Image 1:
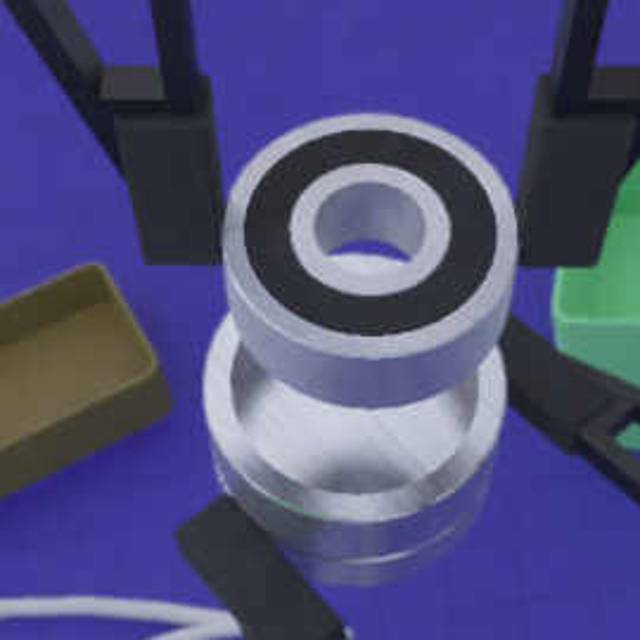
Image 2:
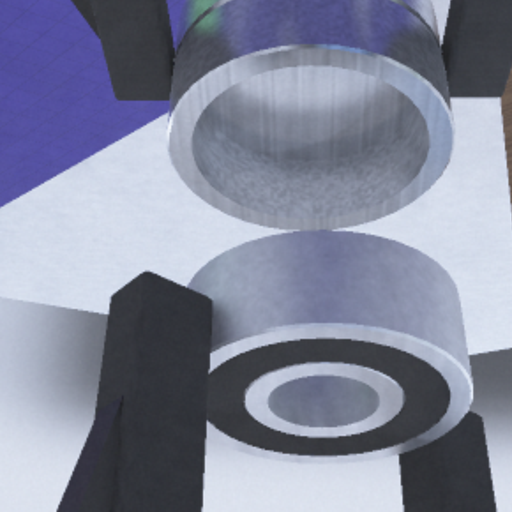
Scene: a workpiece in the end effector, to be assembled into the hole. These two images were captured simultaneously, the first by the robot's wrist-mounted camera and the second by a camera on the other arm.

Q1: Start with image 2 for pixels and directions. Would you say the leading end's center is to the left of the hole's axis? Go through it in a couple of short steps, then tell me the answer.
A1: Leading end at (320, 310), hole at (310, 148)
Gap along the axis ≈ 27.6 mm
Pushed straight in, it lands at (314, 136)
Its miss has a component of 4.4 px to the right
Scale that way ≈ 7.03 px/mm
Offset = 4.4 / 7.03 = 0.6 mm
So: No

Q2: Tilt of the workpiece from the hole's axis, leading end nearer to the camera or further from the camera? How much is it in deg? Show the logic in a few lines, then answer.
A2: If it were straight, the workpiece would be seen about 59° from end-on
It's seen about 59° from end-on
Its back end leans 59 - 59 = 0°
So: 0°

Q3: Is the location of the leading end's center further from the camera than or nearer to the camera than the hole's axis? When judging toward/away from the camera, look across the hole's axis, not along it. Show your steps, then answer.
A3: Image 2: leading end at (320, 310), hole at (310, 148)
Image 1: leading end at (368, 283), hole at (354, 377)
Let g be the gap along the axis, d the offset away from image 2's camera, and s the offset to the right in image 2
s ≈ 0.6 mm
In image 2 it looks 19.6 mm out along the axis: 0.77 g + 0.64 d = 19.6
In image 1 it looks 1.4 mm across the axis (right is positive): -0.69 d - 0.72 s = 1.4
Solving: g = 27.7 mm, d = -2.7 mm
So: Nearer
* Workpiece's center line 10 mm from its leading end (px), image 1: (369, 235)
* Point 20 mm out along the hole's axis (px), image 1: (355, 299)
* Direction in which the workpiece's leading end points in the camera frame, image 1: [0.03, 0.61, 0.79]
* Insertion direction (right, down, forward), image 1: [0.03, 0.61, 0.79]
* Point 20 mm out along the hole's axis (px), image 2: (313, 268)
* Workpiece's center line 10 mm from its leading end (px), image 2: (323, 388)
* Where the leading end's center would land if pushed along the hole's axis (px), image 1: (364, 393)

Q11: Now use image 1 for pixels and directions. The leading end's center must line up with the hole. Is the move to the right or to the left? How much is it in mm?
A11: Left, 1.4 mm

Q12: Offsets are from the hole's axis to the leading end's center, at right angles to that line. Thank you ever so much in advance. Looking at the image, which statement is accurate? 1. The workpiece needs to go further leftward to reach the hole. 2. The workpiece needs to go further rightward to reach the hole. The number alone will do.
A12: 1
